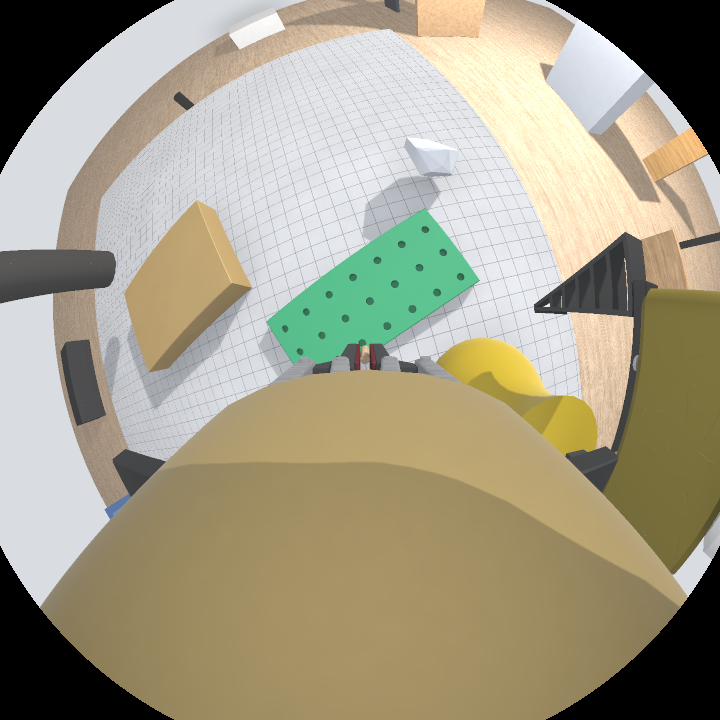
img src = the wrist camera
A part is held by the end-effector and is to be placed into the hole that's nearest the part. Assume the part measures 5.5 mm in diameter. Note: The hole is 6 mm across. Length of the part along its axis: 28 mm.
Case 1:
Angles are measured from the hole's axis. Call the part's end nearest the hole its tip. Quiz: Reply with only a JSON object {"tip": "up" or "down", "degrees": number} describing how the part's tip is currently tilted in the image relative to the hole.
{"tip": "up", "degrees": 7}
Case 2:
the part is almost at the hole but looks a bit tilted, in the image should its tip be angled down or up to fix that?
its tip should be angled down.
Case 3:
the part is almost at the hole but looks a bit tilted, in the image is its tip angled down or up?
its tip is angled up.
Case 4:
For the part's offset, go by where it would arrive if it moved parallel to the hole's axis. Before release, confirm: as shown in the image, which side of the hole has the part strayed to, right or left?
Right
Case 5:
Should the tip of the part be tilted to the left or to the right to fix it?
The tip should be tilted to the right.
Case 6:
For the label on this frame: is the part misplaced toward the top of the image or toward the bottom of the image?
Bottom
